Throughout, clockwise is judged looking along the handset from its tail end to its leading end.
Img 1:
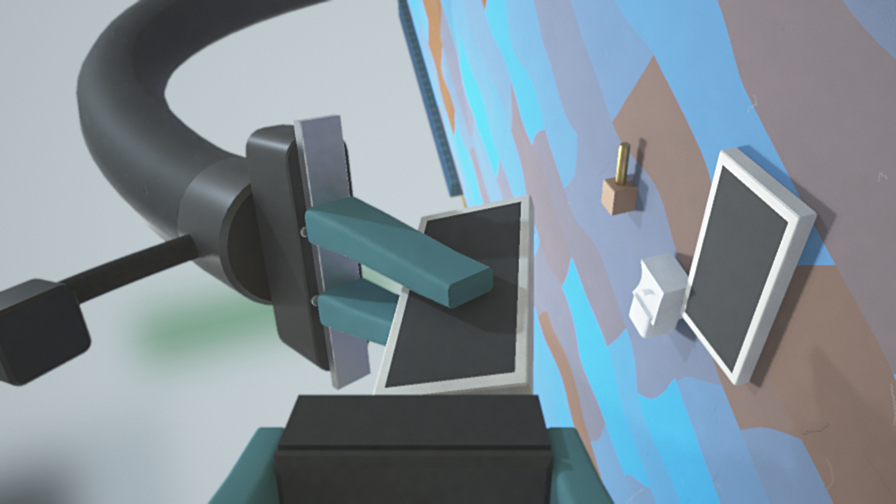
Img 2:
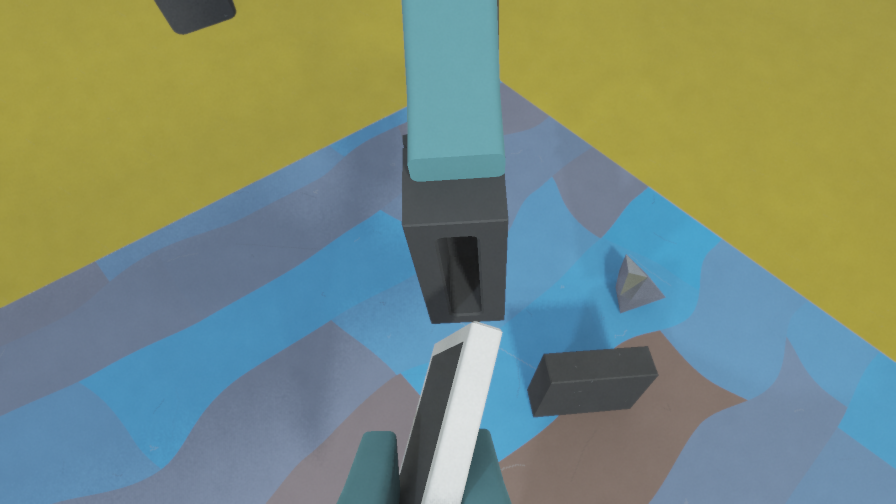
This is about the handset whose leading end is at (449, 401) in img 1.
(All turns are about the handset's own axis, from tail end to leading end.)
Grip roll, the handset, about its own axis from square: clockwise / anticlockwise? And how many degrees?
clockwise, 13°
